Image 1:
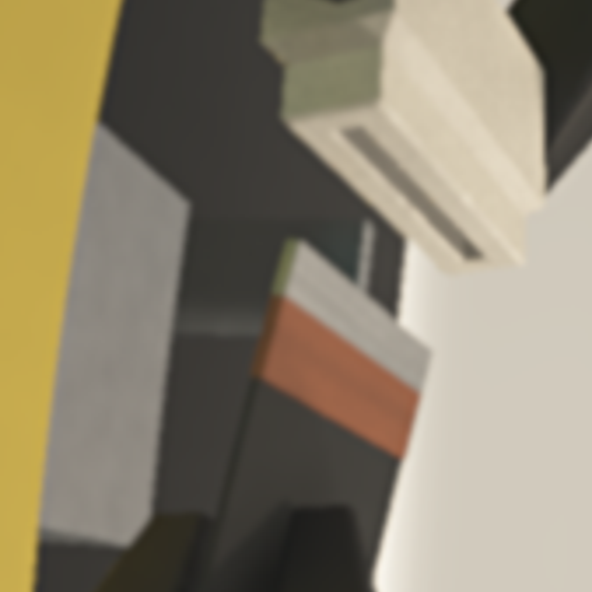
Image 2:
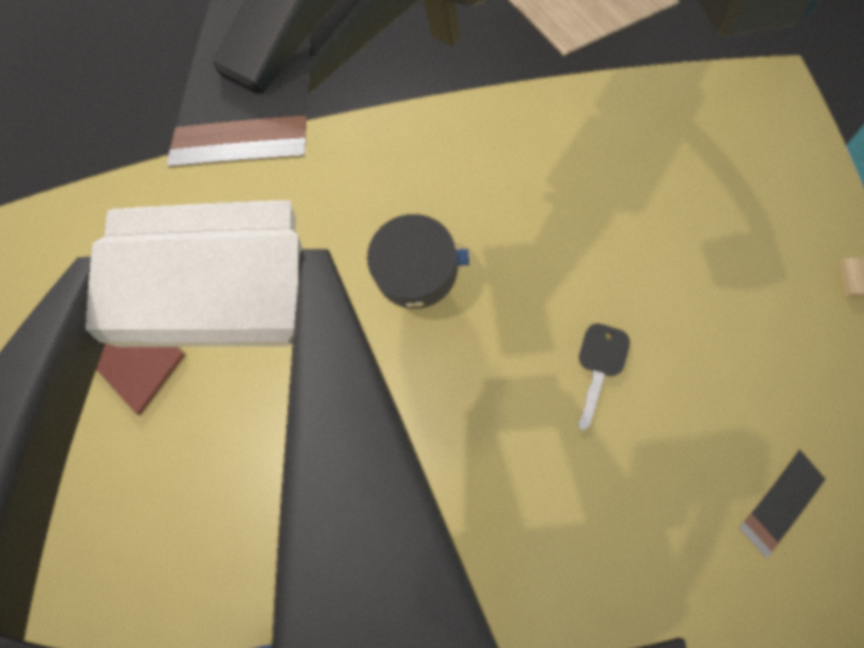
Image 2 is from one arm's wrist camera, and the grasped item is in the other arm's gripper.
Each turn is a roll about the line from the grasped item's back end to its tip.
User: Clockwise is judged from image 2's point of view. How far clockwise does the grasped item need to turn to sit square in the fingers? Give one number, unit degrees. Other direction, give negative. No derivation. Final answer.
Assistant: -11

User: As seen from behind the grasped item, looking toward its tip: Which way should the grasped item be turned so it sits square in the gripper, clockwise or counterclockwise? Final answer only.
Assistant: clockwise

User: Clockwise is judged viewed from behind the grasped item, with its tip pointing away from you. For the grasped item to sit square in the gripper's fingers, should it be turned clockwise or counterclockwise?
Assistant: clockwise
